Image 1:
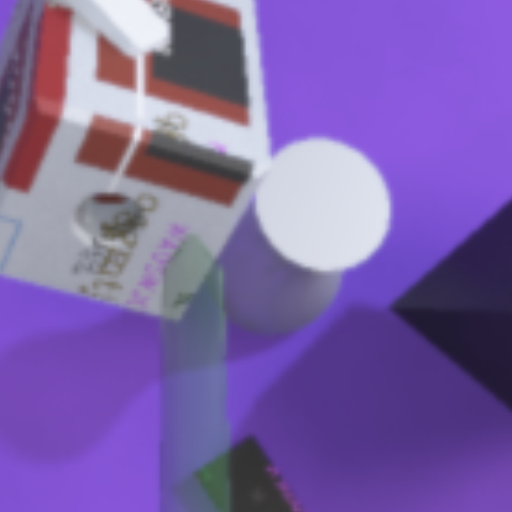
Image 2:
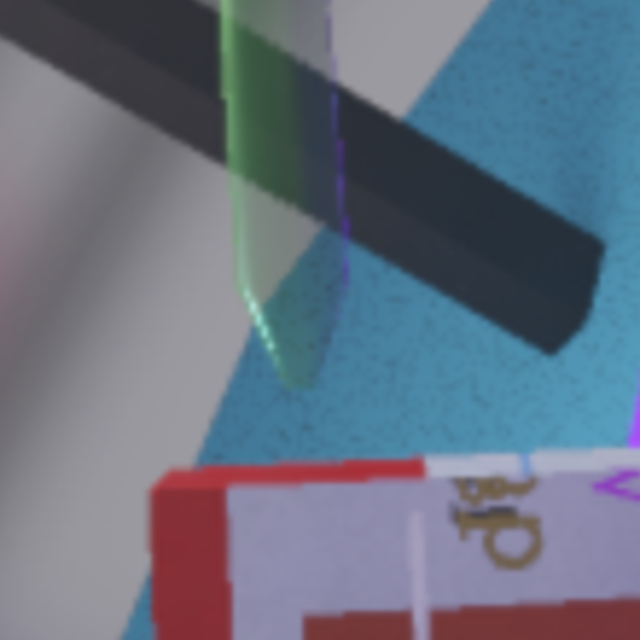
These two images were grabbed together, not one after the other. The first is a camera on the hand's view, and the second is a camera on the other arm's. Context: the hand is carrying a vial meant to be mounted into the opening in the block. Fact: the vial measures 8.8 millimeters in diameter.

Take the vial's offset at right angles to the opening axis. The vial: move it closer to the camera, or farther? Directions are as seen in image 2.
Closer
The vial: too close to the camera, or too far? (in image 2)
Too far
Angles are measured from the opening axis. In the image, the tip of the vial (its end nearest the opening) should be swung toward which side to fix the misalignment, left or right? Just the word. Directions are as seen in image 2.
left
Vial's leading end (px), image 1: [192, 239]
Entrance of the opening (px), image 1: [108, 220]
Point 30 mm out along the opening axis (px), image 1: [103, 364]
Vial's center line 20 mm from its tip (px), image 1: [193, 333]
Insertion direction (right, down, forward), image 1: [-0.02, -0.79, 0.61]
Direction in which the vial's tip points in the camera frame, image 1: [-0.01, -0.77, 0.64]
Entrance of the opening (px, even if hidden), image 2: [422, 480]
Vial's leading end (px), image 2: [300, 389]
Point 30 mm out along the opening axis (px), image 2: [401, 79]
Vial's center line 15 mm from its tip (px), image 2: [287, 200]
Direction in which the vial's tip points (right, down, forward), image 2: [0.08, 0.99, -0.15]
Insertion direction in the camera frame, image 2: [0.05, 0.98, -0.18]
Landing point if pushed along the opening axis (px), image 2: [305, 497]
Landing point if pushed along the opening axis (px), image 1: [190, 202]
